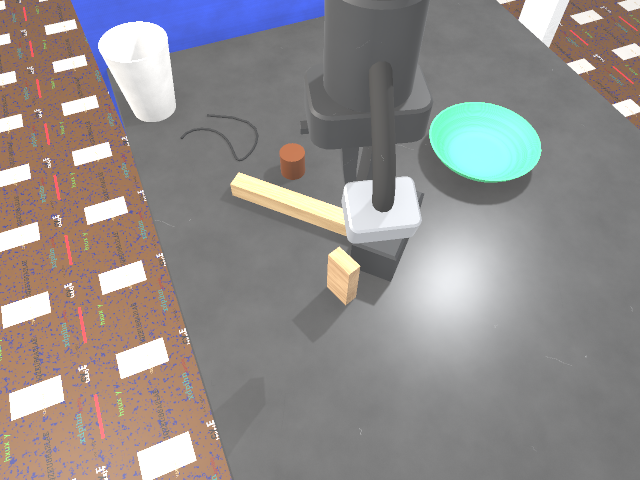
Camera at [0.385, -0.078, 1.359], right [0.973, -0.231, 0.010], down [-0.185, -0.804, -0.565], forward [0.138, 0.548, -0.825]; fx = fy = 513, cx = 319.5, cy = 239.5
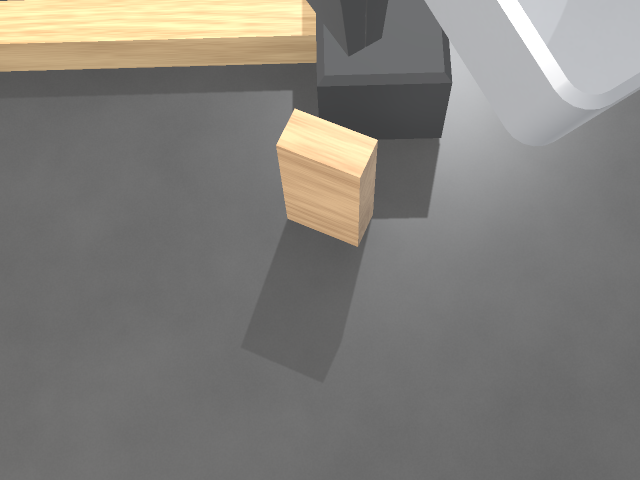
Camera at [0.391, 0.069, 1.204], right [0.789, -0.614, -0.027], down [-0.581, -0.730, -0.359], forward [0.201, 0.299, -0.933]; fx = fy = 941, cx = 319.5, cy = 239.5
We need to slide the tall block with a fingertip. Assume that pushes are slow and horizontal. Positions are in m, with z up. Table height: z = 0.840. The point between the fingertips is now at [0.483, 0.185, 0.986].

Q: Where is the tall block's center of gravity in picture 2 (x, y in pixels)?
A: [328, 182]
